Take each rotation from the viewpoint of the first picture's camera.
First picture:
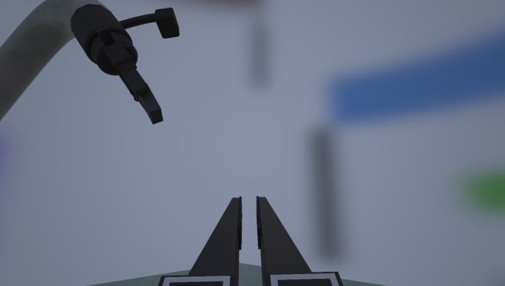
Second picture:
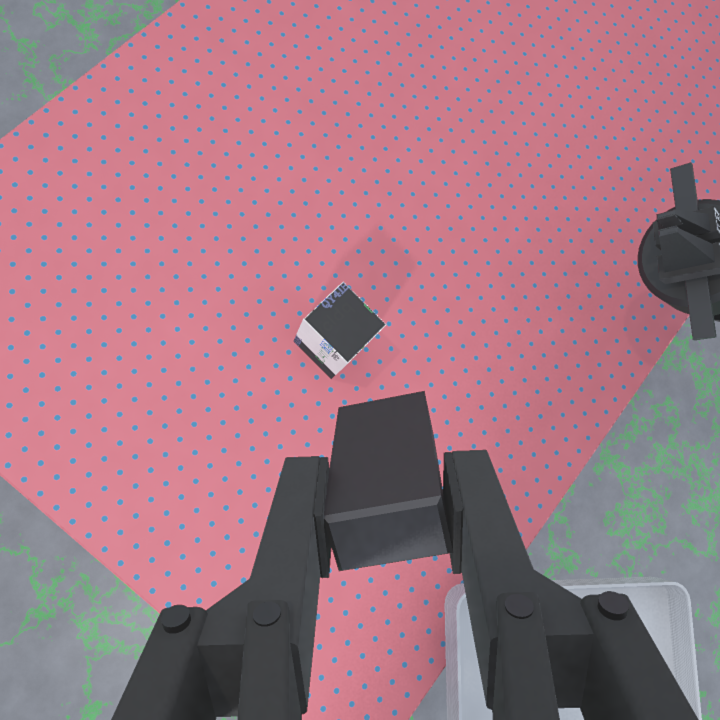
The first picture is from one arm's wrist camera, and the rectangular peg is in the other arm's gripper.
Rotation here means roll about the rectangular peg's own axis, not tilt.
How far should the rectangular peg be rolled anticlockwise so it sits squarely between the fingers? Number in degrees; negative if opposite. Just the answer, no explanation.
10
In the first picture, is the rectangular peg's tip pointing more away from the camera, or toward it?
toward
